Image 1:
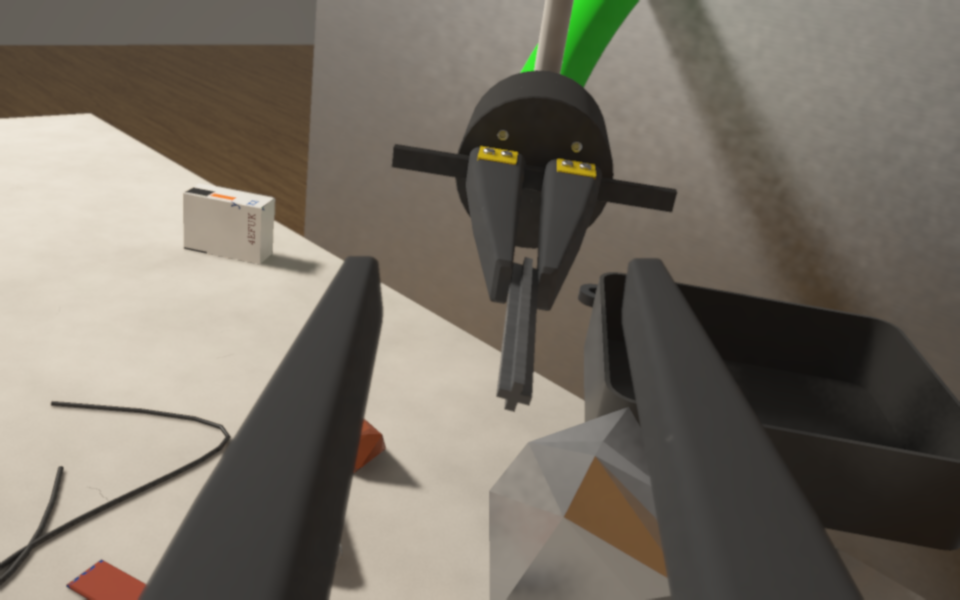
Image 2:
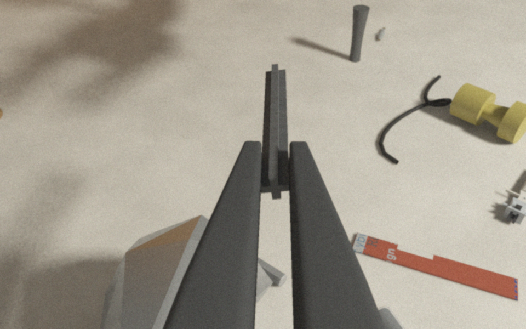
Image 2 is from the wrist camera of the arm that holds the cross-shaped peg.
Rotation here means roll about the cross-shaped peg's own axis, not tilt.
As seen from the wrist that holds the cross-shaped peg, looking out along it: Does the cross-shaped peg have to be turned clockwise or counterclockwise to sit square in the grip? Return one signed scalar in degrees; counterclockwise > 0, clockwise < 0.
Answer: -7
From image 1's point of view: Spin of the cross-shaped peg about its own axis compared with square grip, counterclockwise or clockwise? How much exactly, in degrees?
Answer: 7° clockwise
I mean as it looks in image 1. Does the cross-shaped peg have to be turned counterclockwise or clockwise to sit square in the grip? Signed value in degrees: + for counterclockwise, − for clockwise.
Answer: 7
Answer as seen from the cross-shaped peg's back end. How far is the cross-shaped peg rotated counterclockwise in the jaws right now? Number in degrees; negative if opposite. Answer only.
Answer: 7
